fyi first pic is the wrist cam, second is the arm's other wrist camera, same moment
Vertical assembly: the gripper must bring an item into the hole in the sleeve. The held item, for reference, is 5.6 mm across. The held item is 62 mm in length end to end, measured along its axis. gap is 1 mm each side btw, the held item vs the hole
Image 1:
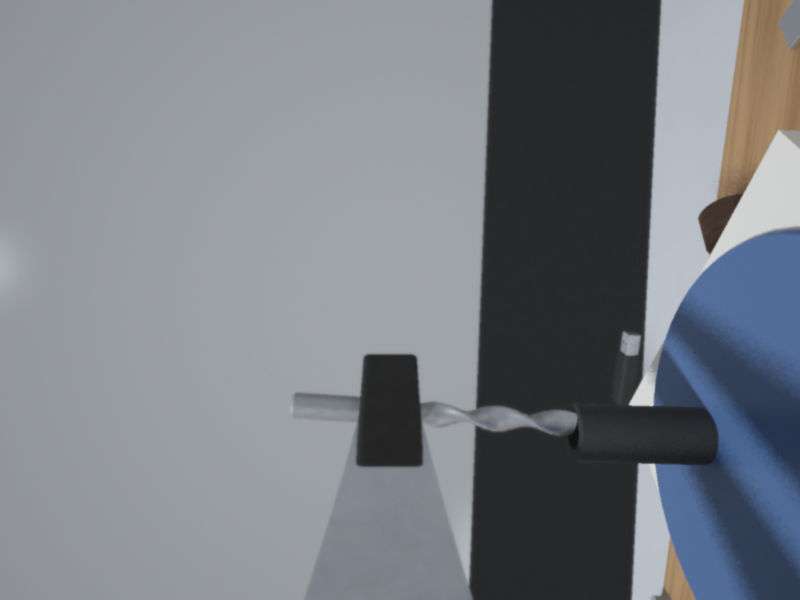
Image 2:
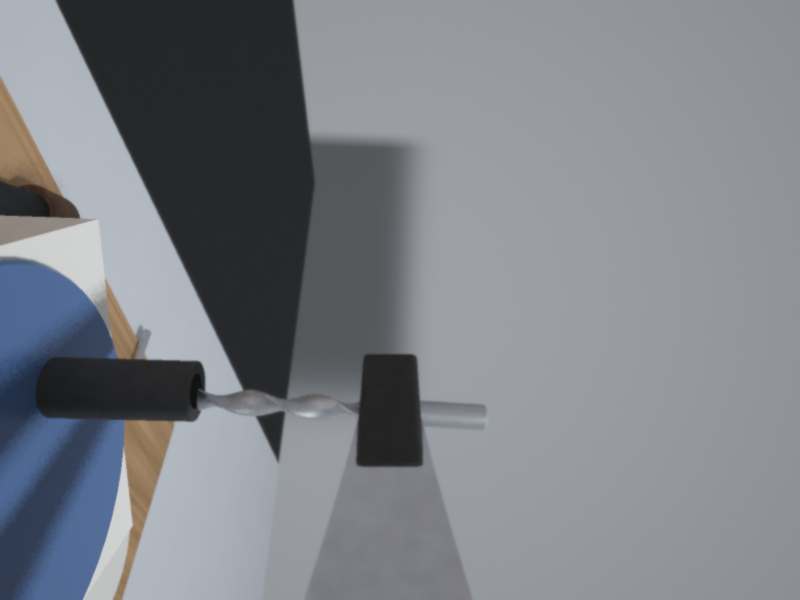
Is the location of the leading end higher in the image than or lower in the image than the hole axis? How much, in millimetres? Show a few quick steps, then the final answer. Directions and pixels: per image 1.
Leading end at x=573, y=423, hole at x=572, y=432
Gap along the axis ≈ 0.3 mm
Pushed straight in, it lands at x=575, y=423
Its miss has a component of 8.7 px up in the image
Scale that way ≈ 4.64 px/mm
Offset = 8.7 / 4.64 = 1.9 mm
Answer: 1.9 mm higher

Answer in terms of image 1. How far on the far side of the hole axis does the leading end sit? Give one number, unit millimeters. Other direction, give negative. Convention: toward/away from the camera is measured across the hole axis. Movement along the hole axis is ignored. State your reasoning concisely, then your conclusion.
Image 1: leading end at x=573, y=423, hole at x=572, y=432
Image 2: leading end at x=199, y=399, hole at x=195, y=391
Let g be the gap along the axis, d the offset away from image 1's camera, and s the offset downward in image 1
s ≈ -1.9 mm
In image 1 it looks -0.2 mm out along the axis: 0.94 g + 0.33 d = -0.2
In image 2 it looks 1.8 mm across the axis (down is positive): -0.99 d - 0.15 s = 1.8
Solving: g = 0.3 mm, d = -1.5 mm
Answer: -1.5

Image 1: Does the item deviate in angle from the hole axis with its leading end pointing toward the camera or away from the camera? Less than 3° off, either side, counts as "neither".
neither

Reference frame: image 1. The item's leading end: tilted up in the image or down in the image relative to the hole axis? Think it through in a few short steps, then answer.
Leading end at x=573, y=423
50 mm back along its center line: x=346, y=408
If it were straight, that would be at x=346, y=417
The difference has a component of 8.8 px up in the image
At about 4.72 px/mm, that's 8.8 / 4.72 = 1.9 mm
Its tail end leans asin(1.9 / 50) = 2° that way, so its leading end points down in the image
Answer: Down
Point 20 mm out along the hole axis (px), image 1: x=483, y=430
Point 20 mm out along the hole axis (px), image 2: x=291, y=393
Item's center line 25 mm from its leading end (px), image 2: x=317, y=407
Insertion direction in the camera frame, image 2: [-1.00, -0.03, -0.03]
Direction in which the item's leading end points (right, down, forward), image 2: [-1.00, -0.07, -0.06]
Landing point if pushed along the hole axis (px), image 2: x=197, y=399
